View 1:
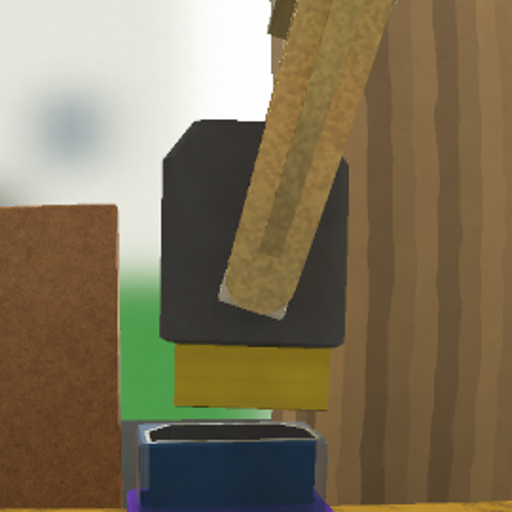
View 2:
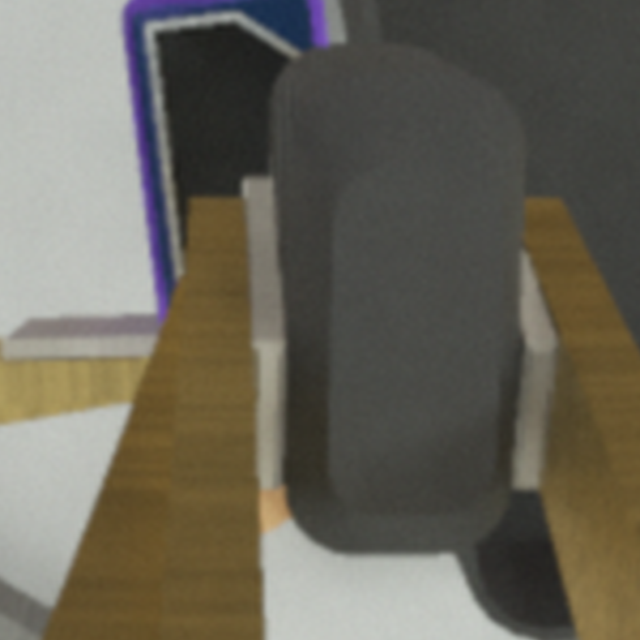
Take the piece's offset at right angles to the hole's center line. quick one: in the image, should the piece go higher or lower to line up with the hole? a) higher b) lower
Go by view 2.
a
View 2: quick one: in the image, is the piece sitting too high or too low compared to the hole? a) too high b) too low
b
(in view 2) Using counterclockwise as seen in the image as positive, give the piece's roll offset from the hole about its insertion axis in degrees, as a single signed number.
-7
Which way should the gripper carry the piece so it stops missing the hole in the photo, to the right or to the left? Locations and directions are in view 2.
It should carry it to the left.
